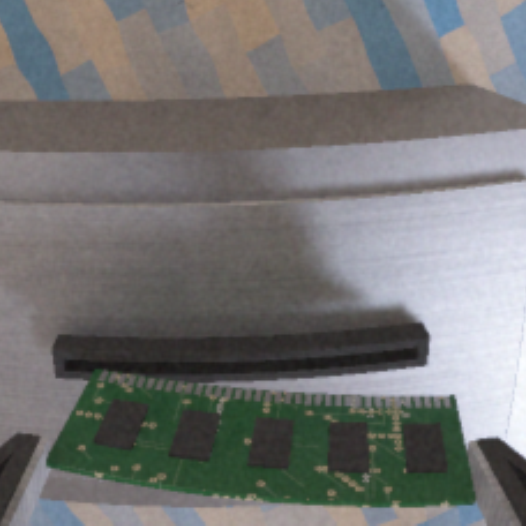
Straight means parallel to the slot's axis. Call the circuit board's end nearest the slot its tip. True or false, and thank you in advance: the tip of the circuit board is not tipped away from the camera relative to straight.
True

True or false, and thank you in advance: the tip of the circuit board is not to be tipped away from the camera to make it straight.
False

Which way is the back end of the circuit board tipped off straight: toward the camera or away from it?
The back end is tipped away from the camera.

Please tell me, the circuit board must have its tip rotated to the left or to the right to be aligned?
To the left.

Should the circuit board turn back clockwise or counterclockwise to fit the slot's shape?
counterclockwise

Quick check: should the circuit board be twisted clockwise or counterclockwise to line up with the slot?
counterclockwise

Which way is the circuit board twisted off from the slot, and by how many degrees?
Clockwise, 3°

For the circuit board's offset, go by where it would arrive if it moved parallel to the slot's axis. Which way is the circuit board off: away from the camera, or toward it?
away

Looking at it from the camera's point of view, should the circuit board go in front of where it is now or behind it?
front

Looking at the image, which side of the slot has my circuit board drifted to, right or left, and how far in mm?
Right, 6 mm
